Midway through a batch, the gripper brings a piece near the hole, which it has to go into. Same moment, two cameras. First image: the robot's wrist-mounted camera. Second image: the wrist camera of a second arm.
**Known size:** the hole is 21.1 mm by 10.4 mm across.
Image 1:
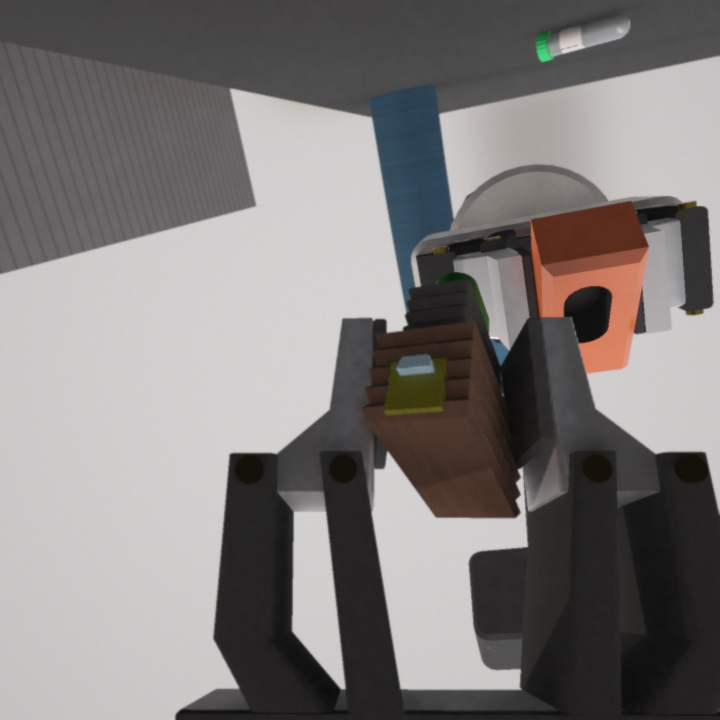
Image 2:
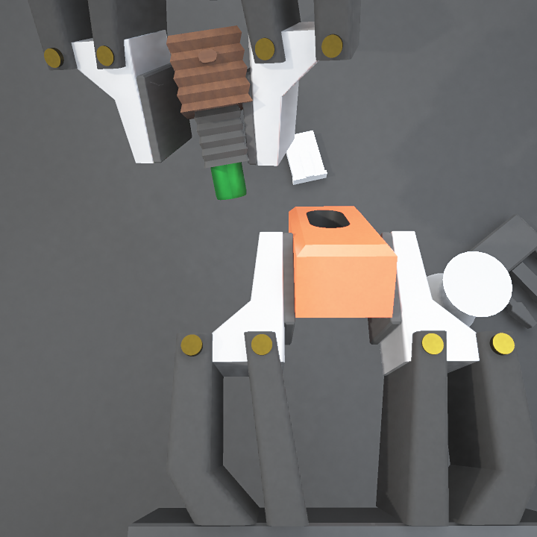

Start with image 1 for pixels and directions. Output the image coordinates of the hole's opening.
x=586, y=316

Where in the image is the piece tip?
x=463, y=302

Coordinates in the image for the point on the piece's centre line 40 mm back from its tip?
x=449, y=472

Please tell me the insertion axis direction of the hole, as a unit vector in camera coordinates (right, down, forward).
[0.00, -0.82, 0.58]

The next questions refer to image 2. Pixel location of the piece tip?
x=231, y=194

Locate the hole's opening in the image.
x=327, y=218

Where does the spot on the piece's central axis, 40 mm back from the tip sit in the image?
x=203, y=48

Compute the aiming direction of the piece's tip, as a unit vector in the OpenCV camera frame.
[0.16, 0.94, 0.29]

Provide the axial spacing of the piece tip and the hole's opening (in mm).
3.5 mm

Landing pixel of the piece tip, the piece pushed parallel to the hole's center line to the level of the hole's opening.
x=231, y=206

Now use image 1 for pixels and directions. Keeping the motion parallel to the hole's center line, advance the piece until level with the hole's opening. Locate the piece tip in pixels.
x=461, y=289

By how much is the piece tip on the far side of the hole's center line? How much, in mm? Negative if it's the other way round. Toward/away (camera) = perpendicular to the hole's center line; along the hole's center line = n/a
-18.6

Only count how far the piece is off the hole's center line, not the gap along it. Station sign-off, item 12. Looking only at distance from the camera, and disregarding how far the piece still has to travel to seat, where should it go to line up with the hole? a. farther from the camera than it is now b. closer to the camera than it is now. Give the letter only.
a

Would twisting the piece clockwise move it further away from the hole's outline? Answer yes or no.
No

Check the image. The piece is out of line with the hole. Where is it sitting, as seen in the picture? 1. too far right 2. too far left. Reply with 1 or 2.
2

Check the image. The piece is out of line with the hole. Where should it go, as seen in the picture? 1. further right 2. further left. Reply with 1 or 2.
1

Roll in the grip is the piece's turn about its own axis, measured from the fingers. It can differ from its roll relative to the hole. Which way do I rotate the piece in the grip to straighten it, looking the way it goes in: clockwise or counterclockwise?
clockwise

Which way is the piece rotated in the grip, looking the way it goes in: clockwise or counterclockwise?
counterclockwise

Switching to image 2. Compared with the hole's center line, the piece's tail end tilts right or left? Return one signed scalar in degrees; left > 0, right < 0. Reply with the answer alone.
8.8

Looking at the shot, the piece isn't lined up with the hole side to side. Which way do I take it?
Right

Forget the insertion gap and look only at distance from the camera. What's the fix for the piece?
Move it toward the camera.

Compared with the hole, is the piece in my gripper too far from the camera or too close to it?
It's too far from the camera.
